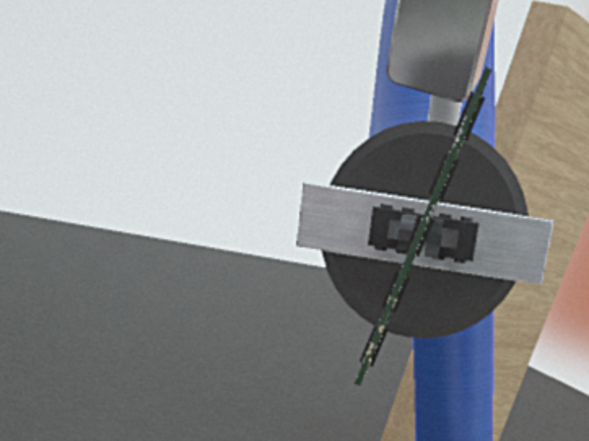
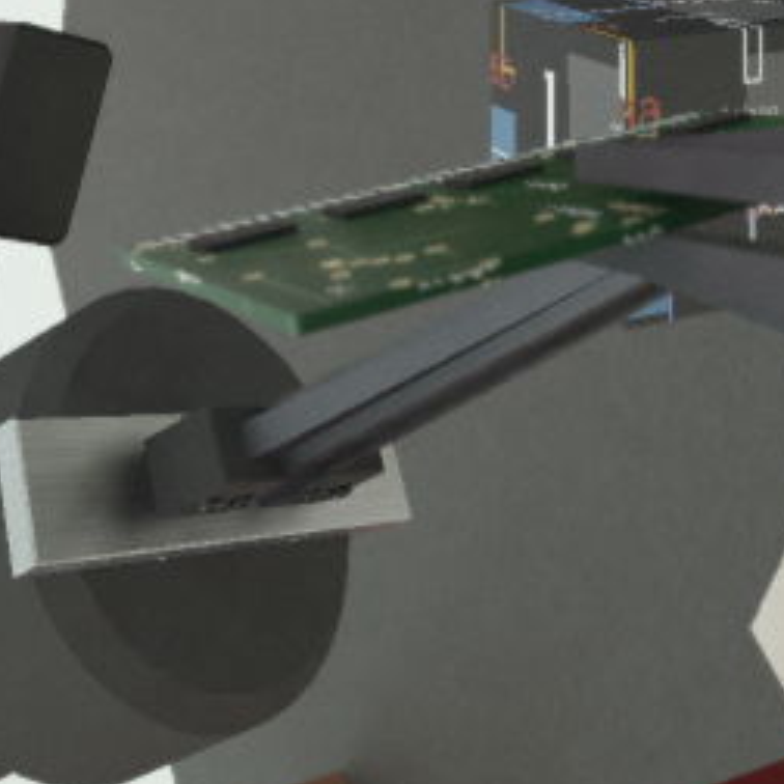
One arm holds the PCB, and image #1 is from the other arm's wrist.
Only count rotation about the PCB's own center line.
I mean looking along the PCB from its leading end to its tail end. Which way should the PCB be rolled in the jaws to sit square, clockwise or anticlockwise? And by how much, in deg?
Anticlockwise, 14°
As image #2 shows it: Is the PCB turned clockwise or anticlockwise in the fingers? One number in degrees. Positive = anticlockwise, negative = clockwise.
14
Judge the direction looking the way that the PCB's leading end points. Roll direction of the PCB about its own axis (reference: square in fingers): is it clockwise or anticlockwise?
Anticlockwise
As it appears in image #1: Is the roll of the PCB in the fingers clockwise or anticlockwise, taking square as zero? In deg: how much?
Clockwise, 14°
